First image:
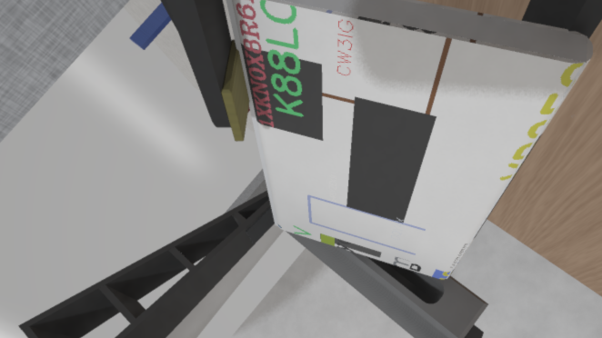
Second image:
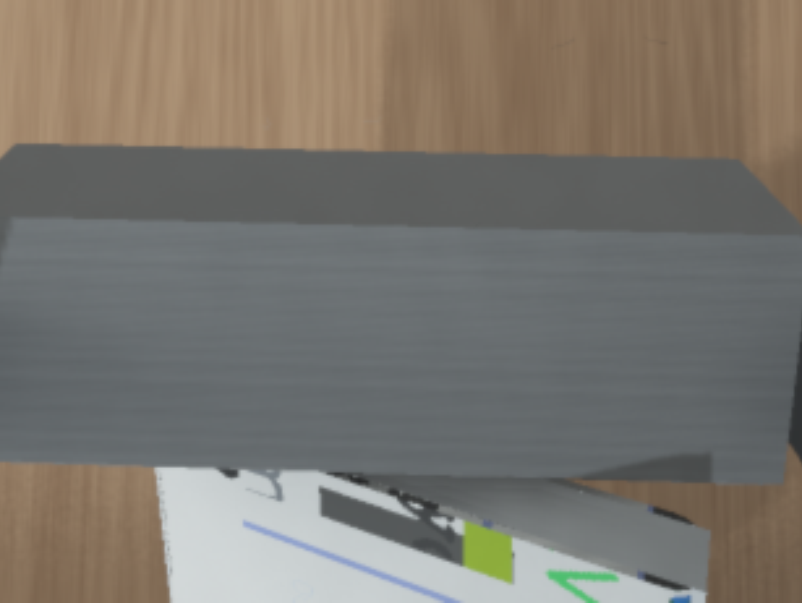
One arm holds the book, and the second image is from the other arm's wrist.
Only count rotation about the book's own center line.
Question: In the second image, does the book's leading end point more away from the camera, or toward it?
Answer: toward

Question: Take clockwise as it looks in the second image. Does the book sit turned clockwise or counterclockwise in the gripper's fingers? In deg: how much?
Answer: counterclockwise, 20°
